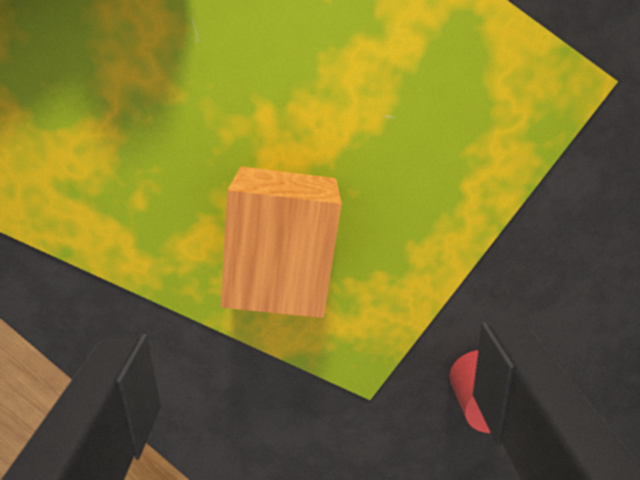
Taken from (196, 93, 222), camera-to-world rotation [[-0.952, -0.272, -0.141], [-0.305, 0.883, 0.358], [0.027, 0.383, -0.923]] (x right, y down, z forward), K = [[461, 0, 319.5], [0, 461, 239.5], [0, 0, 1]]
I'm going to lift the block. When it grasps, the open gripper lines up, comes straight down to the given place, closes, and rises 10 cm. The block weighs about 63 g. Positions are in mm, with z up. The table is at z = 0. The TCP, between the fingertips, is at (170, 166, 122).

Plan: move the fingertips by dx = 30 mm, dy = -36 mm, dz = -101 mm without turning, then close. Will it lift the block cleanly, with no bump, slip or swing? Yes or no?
No
